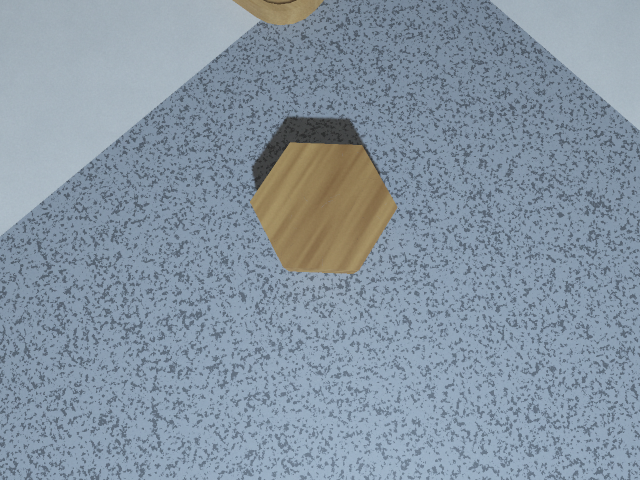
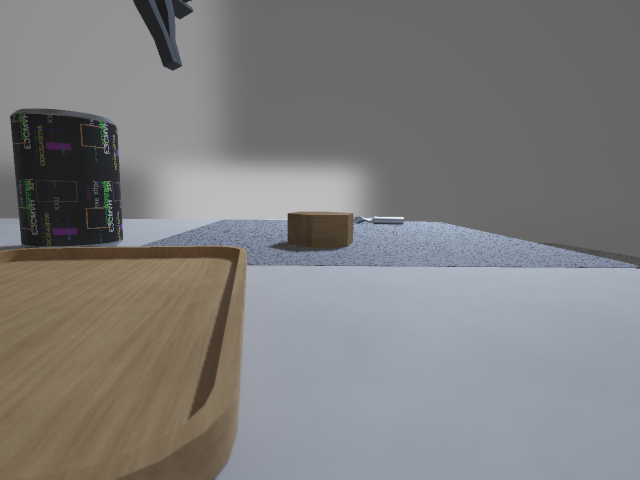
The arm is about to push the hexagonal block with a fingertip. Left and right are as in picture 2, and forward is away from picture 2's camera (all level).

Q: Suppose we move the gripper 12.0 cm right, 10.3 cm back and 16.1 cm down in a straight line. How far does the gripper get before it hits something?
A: All the way
